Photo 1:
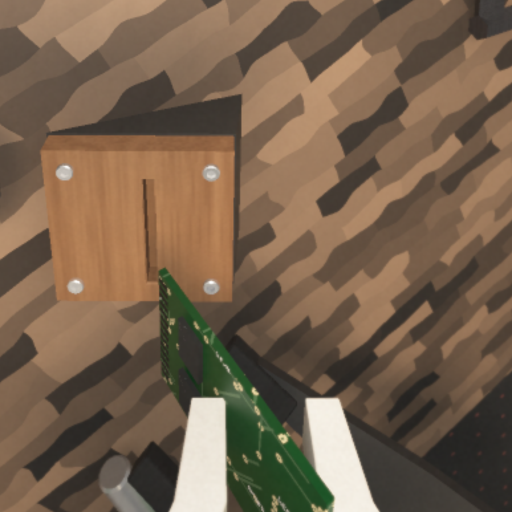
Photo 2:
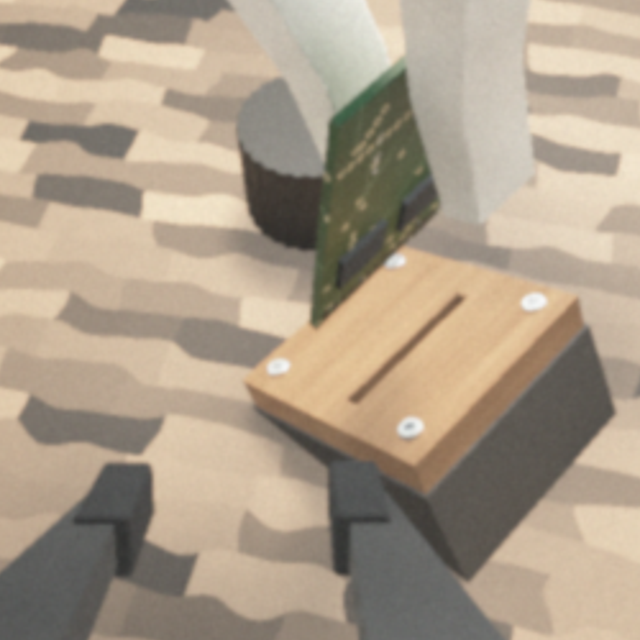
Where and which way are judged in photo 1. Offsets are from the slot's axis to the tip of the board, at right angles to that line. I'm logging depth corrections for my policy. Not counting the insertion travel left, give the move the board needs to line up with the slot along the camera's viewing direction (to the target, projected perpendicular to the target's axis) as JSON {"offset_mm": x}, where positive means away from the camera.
{"offset_mm": -4}
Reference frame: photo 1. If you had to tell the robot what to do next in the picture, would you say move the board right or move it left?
I'd say move it left.
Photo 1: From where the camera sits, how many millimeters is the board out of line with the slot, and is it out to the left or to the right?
6 mm, to the right
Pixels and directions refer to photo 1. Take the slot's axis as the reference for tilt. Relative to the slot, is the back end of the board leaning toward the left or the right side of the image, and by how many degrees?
Toward the right side, 33 degrees
